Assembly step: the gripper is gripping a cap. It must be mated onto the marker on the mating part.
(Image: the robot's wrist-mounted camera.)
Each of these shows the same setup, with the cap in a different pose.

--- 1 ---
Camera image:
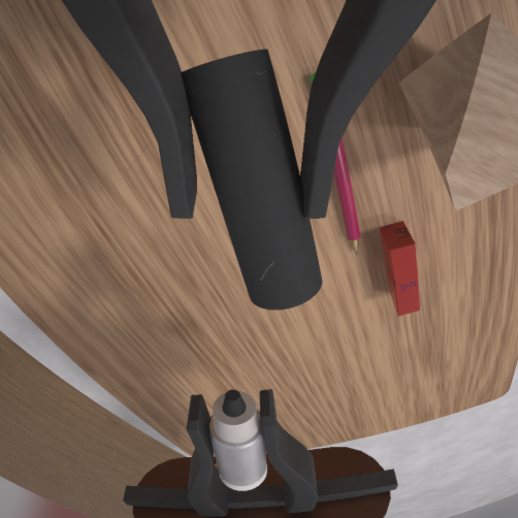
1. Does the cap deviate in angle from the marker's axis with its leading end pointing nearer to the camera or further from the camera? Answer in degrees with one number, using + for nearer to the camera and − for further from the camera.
3.3
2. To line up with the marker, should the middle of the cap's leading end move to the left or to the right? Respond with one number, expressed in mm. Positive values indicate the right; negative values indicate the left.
-14.3
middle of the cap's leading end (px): (285, 287)
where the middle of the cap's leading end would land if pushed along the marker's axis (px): (284, 375)
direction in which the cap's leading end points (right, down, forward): [0.26, 0.84, 0.48]

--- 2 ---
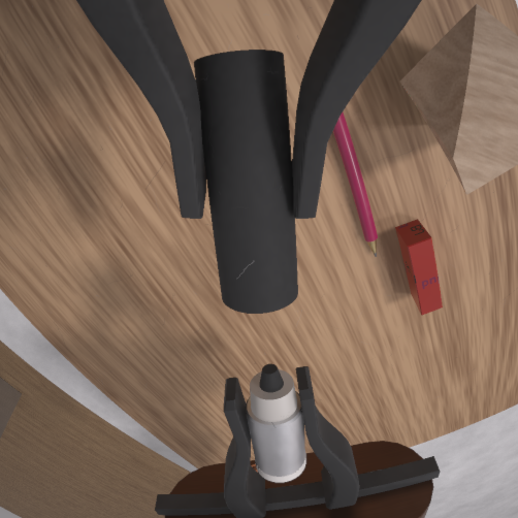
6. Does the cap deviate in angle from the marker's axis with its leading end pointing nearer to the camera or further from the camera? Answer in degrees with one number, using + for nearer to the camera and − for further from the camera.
3.0
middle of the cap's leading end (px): (260, 294)
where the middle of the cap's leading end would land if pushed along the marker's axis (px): (269, 373)
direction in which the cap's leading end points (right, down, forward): [0.09, 0.91, 0.41]

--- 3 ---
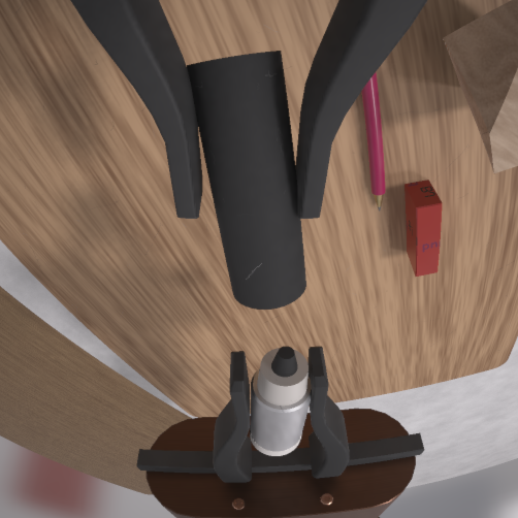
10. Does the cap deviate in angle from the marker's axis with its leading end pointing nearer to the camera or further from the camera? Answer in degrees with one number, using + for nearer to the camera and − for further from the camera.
6.3
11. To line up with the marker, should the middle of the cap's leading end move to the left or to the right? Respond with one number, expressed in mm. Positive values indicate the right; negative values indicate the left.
5.2
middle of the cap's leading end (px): (269, 287)
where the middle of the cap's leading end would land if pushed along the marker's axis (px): (267, 325)
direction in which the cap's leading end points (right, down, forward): [0.15, 0.84, 0.53]
